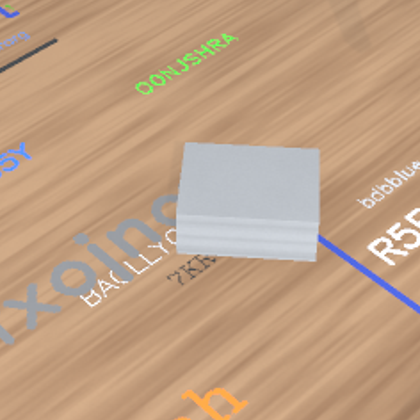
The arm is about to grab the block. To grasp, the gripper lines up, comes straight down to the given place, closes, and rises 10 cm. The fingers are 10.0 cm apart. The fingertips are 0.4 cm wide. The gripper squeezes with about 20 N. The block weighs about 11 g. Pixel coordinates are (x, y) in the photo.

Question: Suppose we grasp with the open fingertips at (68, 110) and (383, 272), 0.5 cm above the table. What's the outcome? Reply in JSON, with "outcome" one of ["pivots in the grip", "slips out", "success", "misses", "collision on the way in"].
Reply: {"outcome": "success"}
